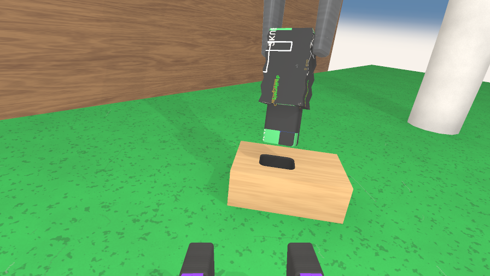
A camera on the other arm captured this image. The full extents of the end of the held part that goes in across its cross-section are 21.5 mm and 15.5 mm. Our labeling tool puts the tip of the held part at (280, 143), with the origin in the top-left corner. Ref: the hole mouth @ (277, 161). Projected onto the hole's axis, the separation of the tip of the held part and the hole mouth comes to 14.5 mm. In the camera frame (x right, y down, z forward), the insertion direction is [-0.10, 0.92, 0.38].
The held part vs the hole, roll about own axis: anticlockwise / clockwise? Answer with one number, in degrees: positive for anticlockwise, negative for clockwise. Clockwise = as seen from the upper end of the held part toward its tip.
-18
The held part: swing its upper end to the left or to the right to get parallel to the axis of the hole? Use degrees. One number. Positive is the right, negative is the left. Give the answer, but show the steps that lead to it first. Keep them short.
Tip at (280, 143)
50 mm back along its center line: (290, 68)
If it were straight, that would be at (292, 67)
The difference has a component of 2.1 px to the left
At about 1.61 px/mm, that's 2.1 / 1.61 = 1.3 mm
Its upper end leans asin(1.3 / 50) = 1° that way, so its tip points to the right
Final answer: 1
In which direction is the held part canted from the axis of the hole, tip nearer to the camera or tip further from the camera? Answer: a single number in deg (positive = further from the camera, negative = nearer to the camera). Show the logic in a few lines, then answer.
If it were straight, the held part would be seen about 67° from end-on
It's seen about 86° from end-on
Its upper end leans 86 - 67 = 19° further from the camera, so its tip points nearer to the camera
Final answer: -19
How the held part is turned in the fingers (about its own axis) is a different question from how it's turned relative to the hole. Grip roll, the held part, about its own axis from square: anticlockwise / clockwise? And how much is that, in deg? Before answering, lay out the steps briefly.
Across its tip, its midline runs from (265, 141) to (295, 146)
Square in the fingers, that would run from (267, 141) to (293, 146)
So it's rolled about 18° anticlockwise
Final answer: 18° anticlockwise
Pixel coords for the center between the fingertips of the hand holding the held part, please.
(293, 56)
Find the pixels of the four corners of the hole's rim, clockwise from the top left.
(261, 154), (292, 158), (293, 169), (260, 164)
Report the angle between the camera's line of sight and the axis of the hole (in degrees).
63
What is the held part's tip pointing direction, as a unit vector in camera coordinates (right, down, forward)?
[-0.13, 0.99, 0.07]
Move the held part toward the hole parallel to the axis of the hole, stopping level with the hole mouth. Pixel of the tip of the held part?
(276, 162)
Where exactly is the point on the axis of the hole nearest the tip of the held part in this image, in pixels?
(280, 142)
